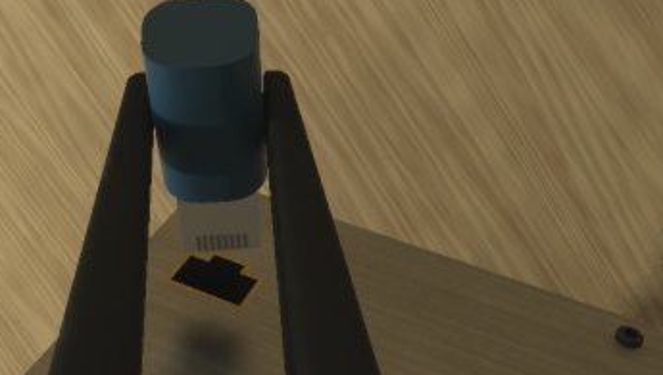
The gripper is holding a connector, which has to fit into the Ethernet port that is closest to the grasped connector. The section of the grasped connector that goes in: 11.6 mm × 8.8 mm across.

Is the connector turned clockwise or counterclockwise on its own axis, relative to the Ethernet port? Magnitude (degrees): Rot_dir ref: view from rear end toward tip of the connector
27.0° counterclockwise
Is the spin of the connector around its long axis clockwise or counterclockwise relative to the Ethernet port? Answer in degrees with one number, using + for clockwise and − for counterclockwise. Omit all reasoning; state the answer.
-27.0
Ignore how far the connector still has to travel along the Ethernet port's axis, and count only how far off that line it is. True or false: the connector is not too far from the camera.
True
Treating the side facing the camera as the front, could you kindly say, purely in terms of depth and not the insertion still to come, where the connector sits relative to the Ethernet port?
In front of it
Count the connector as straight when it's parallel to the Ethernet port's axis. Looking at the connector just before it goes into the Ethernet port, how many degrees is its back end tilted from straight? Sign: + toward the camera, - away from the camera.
+13.3°
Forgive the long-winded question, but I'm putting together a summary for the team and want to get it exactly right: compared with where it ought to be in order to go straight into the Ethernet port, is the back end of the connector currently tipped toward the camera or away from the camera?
Toward
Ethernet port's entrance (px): (214, 280)
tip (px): (222, 234)
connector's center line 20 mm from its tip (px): (212, 142)
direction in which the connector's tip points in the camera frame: [0.09, 0.73, 0.68]
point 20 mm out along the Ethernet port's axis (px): (224, 177)
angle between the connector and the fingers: 87.7°
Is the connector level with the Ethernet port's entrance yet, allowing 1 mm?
no
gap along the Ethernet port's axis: 10.8 mm
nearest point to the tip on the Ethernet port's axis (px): (219, 226)
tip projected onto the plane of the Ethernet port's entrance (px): (216, 289)
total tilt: 15.4°
